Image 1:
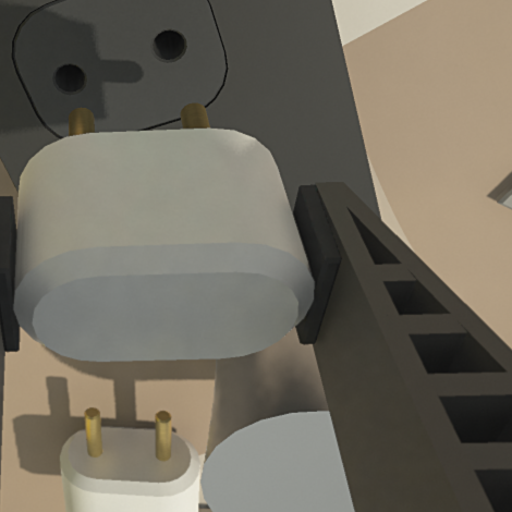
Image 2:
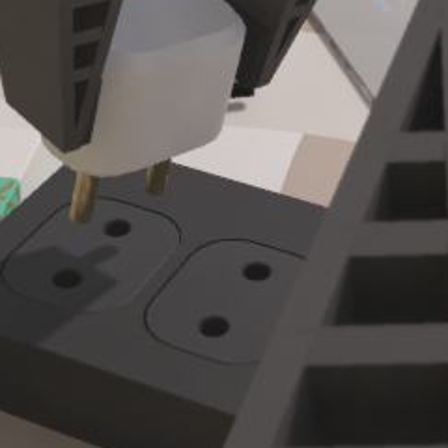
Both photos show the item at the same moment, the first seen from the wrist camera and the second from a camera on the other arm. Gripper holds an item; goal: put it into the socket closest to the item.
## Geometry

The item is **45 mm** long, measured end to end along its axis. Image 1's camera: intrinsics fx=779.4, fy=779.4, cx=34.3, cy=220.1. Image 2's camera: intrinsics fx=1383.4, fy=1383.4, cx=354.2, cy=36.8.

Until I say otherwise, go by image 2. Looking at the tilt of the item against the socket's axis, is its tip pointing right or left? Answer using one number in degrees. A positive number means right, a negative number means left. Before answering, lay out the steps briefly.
Tip at (117, 204)
30 mm back along its center line: (143, 82)
If it were straight, that would be at (114, 76)
The difference has a component of 28.4 px right
At about 5.26 px/mm, that's 28.4 / 5.26 = 5.4 mm
Its tail end leans asin(5.4 / 30) = 10° that way, so its tip points left
Answer: -10
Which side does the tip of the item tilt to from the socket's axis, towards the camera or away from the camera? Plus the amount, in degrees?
3 degrees away
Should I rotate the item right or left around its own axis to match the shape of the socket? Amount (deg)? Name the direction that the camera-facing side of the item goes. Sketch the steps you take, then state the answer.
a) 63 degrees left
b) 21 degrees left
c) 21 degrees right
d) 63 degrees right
Across its tip, its midline runs from (111, 198) to (124, 210)
Matched to the socket, that would run from (108, 200) to (126, 208)
So it's rolled about 21° left
Answer: c
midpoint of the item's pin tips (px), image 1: (136, 113)
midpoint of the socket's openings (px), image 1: (118, 63)
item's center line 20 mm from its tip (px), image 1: (147, 192)
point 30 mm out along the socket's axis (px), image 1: (107, 147)
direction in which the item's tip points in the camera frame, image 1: [0.01, -0.70, 0.72]
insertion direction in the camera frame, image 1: [0.14, -0.58, 0.80]
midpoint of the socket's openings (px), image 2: (92, 252)
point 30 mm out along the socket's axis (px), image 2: (88, 129)
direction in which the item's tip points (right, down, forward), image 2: [-0.25, 0.84, 0.48]
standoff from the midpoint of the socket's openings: 12.2 mm
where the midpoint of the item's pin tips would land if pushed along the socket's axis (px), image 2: (119, 252)
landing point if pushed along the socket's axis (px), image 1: (138, 82)
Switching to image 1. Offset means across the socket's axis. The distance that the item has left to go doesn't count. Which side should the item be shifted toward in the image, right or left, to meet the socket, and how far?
Left, 4.1 mm
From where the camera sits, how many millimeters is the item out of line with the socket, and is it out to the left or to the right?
4.1 mm, to the right
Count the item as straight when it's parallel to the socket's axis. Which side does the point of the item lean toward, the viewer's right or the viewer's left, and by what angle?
The viewer's left, 7°
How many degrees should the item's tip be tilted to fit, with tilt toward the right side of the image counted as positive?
7°
